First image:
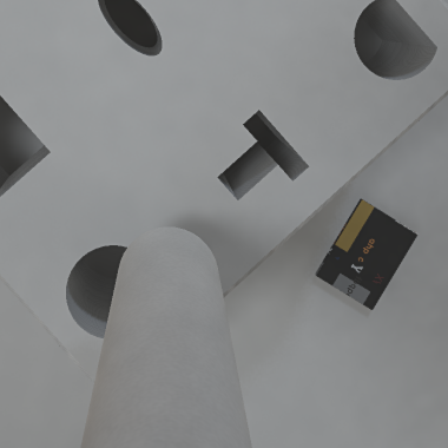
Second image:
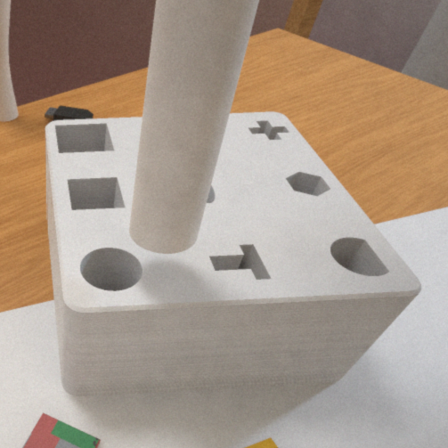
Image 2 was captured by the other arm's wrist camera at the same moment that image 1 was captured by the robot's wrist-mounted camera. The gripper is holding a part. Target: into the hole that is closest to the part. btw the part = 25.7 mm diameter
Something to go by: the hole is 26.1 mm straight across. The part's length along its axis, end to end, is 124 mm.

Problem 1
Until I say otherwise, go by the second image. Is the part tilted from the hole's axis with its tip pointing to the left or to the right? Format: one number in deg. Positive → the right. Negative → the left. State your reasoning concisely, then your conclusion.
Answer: Tip at (162,232)
50 mm back along its center line: (188,96)
If it were straight, that would be at (193,99)
The difference has a component of 5.8 px to the left
At about 3.44 px/mm, that's 5.8 / 3.44 = 1.7 mm
Its tail end leans asin(1.7 / 50) = 2° that way, so its tip points to the right
Answer: 2

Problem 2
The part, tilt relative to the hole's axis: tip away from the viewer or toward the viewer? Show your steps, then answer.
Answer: If it were straight, the part would be seen about 52° from end-on
It's seen about 54° from end-on
Its tail end leans 54 - 52 = 2° away from the viewer, so its tip points toward the viewer
Answer: Toward
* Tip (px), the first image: (168,277)
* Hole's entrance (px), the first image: (112,292)
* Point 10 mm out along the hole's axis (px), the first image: (111,305)
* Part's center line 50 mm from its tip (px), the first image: (167,359)
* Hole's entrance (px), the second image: (111,268)
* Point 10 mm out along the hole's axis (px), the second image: (113,250)
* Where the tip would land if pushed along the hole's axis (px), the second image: (154,269)
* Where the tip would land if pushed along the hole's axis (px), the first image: (165,254)

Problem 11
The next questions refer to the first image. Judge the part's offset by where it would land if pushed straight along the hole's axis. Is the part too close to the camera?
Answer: Yes.

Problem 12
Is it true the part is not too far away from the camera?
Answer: Yes

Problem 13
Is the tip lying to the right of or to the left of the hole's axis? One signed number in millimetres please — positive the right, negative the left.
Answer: 14.8
